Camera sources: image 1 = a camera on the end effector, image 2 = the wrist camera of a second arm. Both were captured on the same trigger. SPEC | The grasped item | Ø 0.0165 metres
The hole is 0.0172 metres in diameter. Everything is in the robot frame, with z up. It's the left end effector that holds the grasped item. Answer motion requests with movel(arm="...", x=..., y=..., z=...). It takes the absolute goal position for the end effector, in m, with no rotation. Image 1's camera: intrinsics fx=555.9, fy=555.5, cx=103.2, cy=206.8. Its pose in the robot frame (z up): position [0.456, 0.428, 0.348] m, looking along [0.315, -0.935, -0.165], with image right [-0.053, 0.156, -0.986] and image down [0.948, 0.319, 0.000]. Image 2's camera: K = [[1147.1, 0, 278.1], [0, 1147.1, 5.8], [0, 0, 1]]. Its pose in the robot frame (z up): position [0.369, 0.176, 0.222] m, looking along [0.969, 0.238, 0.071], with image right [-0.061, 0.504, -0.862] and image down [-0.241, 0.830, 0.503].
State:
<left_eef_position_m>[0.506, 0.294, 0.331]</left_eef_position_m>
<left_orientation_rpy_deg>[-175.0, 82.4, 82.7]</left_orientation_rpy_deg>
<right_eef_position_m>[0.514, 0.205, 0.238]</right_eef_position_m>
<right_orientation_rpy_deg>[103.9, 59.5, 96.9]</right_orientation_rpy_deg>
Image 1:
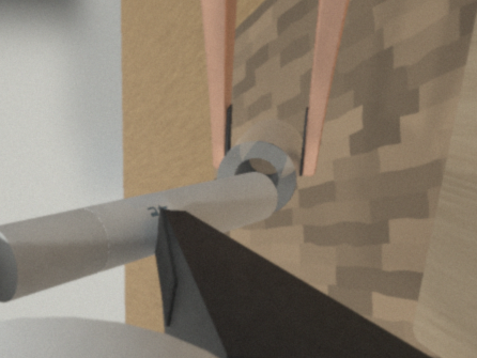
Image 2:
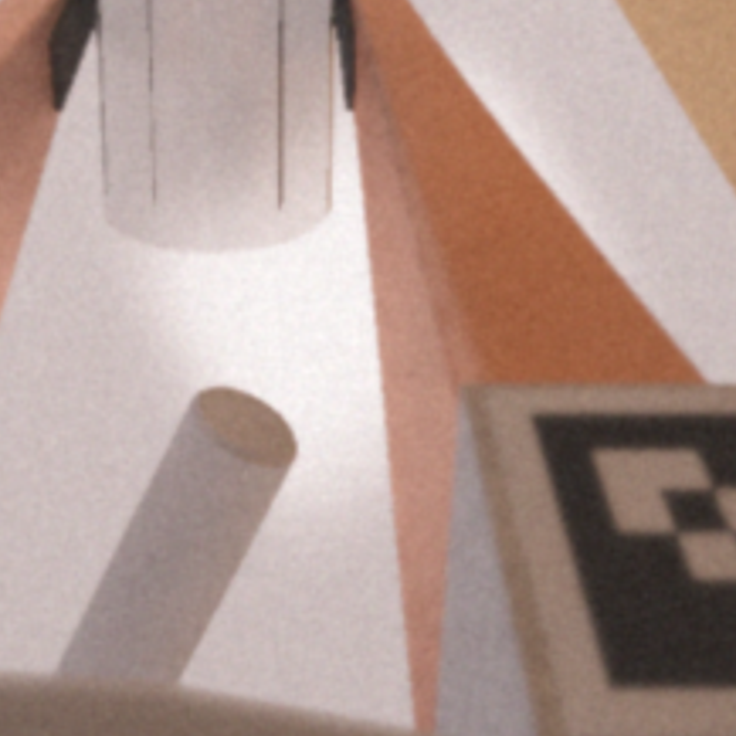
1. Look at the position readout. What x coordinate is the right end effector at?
0.514
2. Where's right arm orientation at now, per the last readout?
[103.9, 59.5, 96.9]
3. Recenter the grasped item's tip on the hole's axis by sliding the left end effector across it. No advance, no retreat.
movel(arm="left", x=0.508, y=0.292, z=0.334)
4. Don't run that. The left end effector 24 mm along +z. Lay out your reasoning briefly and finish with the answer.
Now at [0.506, 0.294, 0.331]
Move by [0.000, 0.000, 0.024]
x: 0.506 + 0.000 = 0.506
y: 0.294 + 0.000 = 0.294
z: 0.331 + 0.024 = 0.355
=> movel(arm="left", x=0.506, y=0.294, z=0.355)
